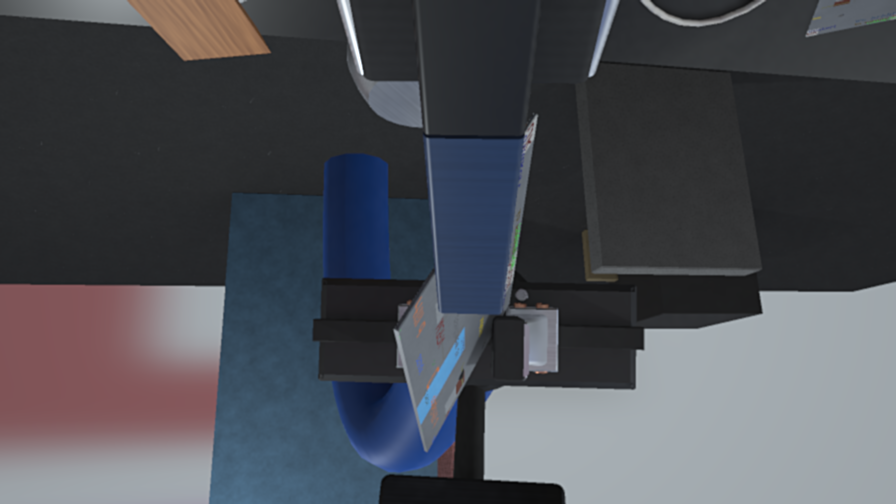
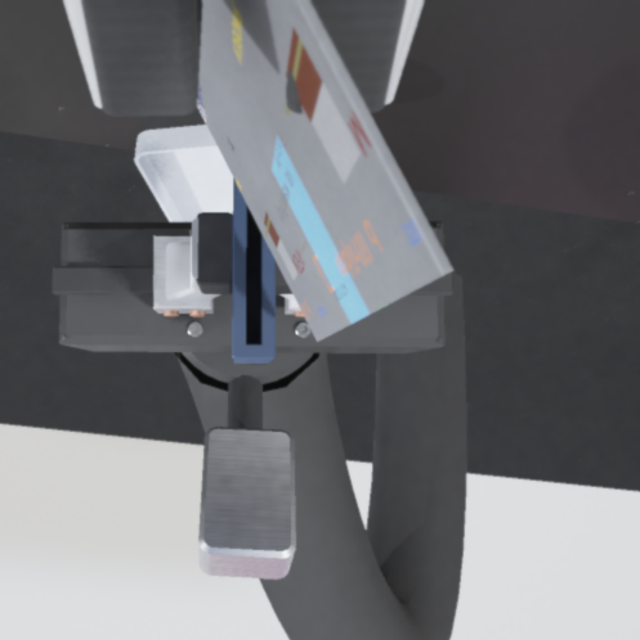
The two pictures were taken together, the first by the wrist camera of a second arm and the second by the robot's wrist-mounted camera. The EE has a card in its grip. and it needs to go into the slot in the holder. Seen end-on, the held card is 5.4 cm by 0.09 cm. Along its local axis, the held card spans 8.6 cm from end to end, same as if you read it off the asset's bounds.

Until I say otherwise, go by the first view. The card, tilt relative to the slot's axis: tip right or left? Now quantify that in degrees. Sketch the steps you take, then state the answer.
Tip at [473, 209]
50 mm back along its center line: [470, 324]
If it were straight, that would be at [470, 324]
The difference has a component of 0.0 px left
At about 3.92 px/mm, that's 0.0 / 3.92 = 0.0 mm
Its tail end leans asin(0.0 / 50) = 0° that way
=> 0°
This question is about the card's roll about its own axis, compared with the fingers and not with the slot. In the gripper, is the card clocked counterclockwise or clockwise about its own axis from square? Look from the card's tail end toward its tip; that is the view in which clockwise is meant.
counterclockwise
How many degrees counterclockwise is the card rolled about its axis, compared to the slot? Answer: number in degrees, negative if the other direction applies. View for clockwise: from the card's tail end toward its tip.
27
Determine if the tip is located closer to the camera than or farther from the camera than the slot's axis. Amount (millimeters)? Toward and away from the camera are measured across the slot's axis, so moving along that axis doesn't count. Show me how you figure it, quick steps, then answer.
The first view: tip at [473, 209], slot at [473, 146]
The second view: tip at [254, 213], slot at [254, 208]
Let g be the gap along the axis, d the offset away from the first view's camera, and s the offset to the right in the first view
s ≈ 0.3 mm
In the first view it looks 11.2 mm out along the axis: 0.67 g - 0.74 d = 11.2
In the second view it looks -0.9 mm out along the axis: 0.23 g + 0.97 d - 0.07 s = -0.9
Solving: g = 12.5 mm, d = -3.9 mm
=> closer, 3.9 mm
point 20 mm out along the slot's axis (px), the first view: [472, 215]
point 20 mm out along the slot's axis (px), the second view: [256, 182]
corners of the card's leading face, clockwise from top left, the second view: [192, 96], [196, 94], [318, 333], [313, 335]
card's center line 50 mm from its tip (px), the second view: [261, 119]
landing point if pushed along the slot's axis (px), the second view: [252, 226]
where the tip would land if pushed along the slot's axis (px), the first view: [474, 164]
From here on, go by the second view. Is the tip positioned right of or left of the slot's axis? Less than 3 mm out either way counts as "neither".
neither
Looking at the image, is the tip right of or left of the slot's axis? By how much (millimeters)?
left, 0.3 mm
